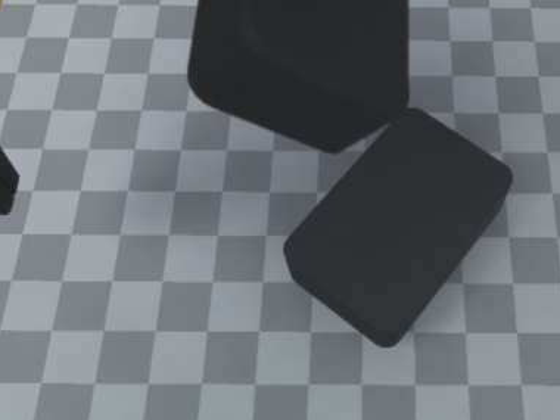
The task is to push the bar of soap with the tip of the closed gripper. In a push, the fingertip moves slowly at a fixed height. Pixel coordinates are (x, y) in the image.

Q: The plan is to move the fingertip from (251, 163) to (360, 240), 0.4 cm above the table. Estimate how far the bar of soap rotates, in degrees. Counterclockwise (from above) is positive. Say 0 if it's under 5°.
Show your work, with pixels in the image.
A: In the image, it goes mostly right.
The center of mass is at (399, 223). Projected to the push's height, it's at (398, 231).
The push's line passes below the center of mass.
Pushing right, below the center of mass, turns it counterclockwise.
Answer: 22
